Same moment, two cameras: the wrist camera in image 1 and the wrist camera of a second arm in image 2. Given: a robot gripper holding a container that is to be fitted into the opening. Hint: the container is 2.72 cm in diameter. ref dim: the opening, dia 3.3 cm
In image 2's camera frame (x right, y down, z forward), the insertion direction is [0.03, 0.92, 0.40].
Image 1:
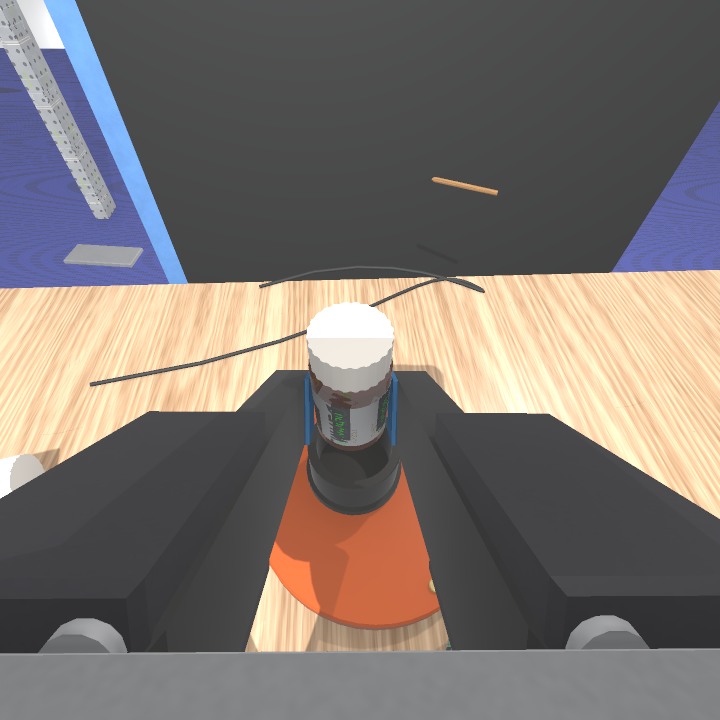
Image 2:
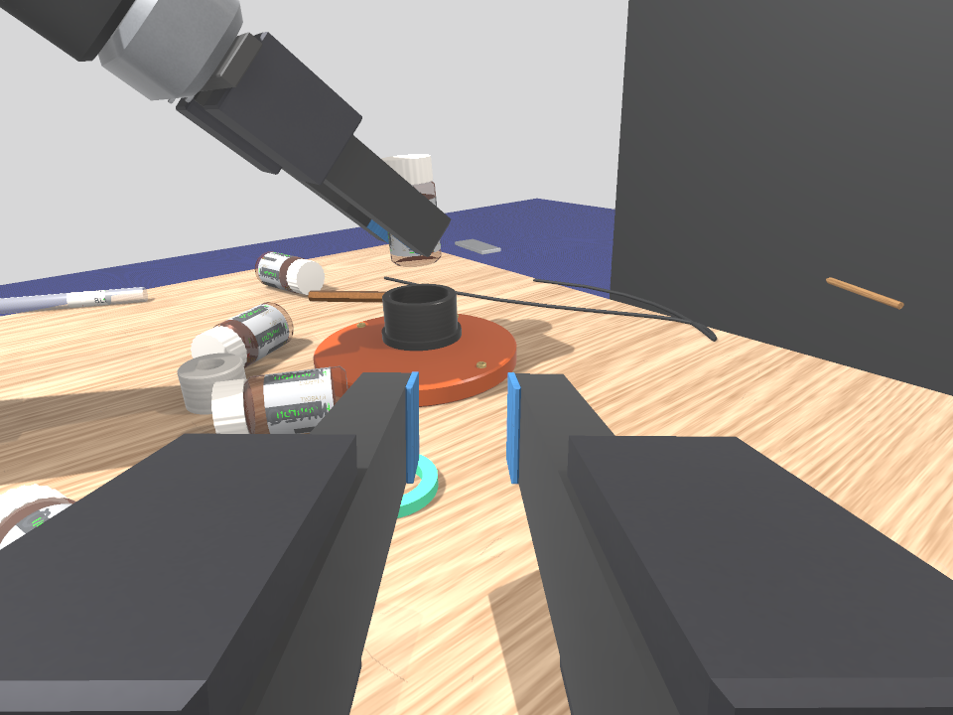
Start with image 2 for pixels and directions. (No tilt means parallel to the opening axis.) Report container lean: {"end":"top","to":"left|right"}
{"end":"top","to":"left"}
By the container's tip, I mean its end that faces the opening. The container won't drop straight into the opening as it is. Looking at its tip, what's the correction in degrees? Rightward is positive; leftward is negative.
-2.3°
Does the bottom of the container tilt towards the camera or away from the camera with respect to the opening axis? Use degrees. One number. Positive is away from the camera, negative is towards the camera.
0.6
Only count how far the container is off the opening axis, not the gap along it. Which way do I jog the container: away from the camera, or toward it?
toward
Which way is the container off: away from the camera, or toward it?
away
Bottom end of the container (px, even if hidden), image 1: [351, 421]
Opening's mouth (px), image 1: [354, 443]
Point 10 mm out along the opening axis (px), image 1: [354, 432]
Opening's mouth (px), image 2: [419, 294]
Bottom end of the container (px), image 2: [416, 261]
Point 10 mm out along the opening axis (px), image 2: [418, 276]
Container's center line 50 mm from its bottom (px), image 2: [406, 164]
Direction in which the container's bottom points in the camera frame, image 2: [0.07, 0.91, 0.41]
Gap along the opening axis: 18.0 mm
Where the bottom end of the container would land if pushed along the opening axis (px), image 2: [418, 293]
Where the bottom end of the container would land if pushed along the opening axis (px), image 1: [351, 442]
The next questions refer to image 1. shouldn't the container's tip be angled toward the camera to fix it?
yes
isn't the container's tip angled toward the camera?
no
